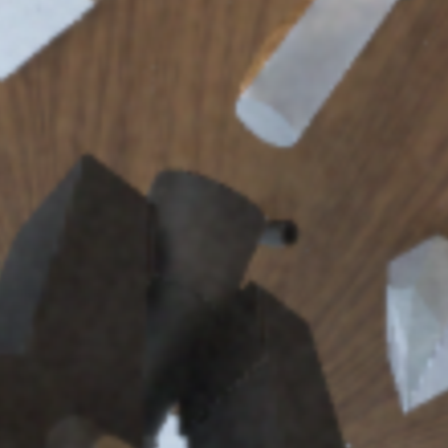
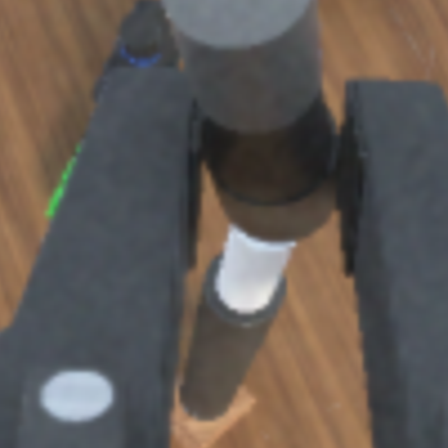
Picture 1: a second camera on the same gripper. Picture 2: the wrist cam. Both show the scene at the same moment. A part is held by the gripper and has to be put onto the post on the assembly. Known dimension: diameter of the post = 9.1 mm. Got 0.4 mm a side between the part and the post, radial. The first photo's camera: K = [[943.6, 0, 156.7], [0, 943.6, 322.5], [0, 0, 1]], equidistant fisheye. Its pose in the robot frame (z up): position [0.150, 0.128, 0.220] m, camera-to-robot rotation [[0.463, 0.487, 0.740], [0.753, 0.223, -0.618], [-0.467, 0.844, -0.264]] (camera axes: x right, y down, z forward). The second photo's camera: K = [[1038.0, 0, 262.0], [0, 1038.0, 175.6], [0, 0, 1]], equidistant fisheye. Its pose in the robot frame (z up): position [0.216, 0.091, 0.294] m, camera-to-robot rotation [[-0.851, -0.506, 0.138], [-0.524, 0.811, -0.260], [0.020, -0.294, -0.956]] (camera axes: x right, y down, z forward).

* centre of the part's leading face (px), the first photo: [211, 198]
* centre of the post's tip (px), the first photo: [265, 123]
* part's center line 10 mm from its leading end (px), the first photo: [179, 270]
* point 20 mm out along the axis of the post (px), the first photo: [177, 242]
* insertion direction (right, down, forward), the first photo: [0.57, -0.79, 0.21]
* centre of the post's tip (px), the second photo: [268, 219]
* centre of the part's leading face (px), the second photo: [279, 185]
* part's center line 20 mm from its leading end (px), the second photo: [265, 116]
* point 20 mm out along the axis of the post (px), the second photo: [289, 161]
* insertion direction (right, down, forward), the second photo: [-0.11, 0.37, 0.92]
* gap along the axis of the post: 12.9 mm
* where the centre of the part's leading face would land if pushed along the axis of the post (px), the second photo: [267, 220]
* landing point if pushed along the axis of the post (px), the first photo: [267, 123]
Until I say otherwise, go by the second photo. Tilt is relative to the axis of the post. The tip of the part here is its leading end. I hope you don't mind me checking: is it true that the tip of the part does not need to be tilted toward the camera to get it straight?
No
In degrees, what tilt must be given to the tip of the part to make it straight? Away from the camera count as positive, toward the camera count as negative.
-4°
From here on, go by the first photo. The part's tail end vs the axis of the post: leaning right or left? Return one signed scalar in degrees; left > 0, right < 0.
-11
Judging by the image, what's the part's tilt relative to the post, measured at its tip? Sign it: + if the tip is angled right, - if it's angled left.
-11°
